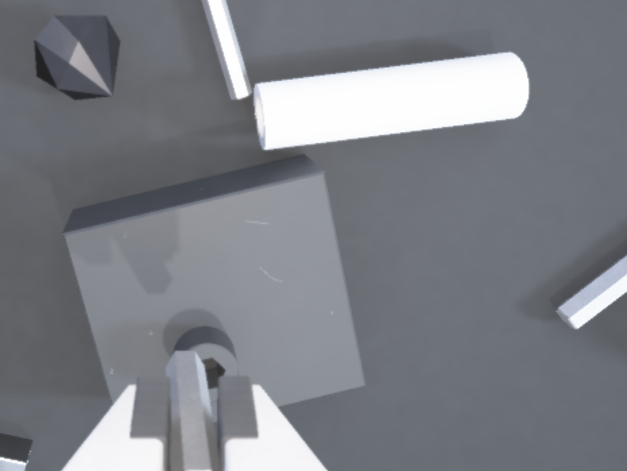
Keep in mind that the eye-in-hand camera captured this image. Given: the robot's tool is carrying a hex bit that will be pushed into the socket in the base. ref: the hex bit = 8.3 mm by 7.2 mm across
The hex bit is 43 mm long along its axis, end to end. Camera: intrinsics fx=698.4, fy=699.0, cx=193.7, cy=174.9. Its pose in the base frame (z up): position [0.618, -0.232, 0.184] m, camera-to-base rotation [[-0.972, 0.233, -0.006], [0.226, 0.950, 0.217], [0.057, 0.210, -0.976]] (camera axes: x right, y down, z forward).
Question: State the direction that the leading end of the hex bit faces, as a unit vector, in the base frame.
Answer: [0.01, 0.00, -1.00]

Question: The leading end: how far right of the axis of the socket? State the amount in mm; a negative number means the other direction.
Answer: -4.7

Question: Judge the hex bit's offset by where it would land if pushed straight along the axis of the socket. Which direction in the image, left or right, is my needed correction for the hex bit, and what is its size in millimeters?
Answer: Right, 4.7 mm

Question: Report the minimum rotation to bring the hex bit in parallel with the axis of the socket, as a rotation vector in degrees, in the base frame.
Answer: [0, 0, 0]

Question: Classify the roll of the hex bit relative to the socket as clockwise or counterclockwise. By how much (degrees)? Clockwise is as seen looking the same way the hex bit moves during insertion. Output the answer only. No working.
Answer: 13° clockwise

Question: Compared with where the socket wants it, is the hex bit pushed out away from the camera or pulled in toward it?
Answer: Pulled in

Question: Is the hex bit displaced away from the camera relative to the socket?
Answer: No

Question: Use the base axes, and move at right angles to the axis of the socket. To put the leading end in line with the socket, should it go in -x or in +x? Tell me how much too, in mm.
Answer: 3.6 mm -x

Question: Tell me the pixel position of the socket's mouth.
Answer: (207, 374)

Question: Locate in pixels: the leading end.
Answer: (184, 365)

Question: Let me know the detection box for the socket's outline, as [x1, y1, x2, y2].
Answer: [189, 357, 224, 390]

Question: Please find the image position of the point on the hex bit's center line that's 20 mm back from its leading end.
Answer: (190, 415)

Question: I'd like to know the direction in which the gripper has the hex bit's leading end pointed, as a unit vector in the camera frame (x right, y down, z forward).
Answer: [-0.06, -0.21, 0.98]

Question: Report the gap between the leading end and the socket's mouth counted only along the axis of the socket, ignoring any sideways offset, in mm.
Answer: 11.9

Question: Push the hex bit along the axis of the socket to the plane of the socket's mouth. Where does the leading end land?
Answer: (182, 340)

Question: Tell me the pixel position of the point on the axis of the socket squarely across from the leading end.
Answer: (211, 401)

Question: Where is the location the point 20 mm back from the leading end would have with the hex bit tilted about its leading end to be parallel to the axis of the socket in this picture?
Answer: (189, 415)
